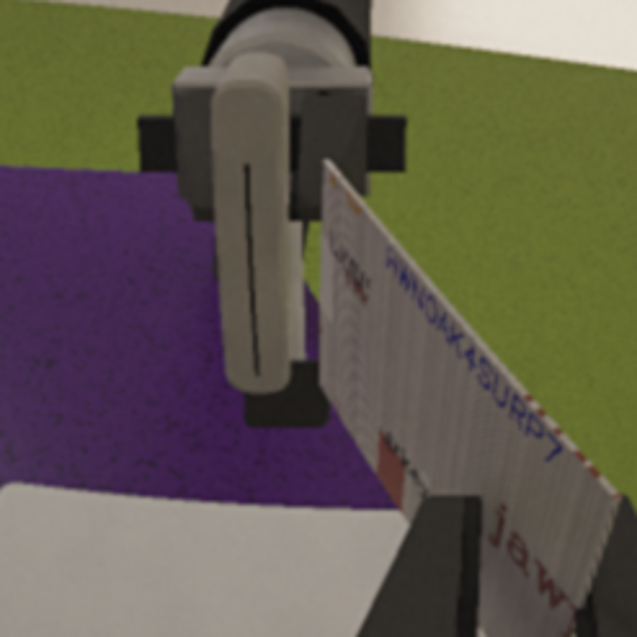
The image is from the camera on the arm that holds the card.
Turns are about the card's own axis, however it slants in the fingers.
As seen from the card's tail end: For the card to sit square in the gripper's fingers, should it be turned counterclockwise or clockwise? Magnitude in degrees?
Counterclockwise, 10°
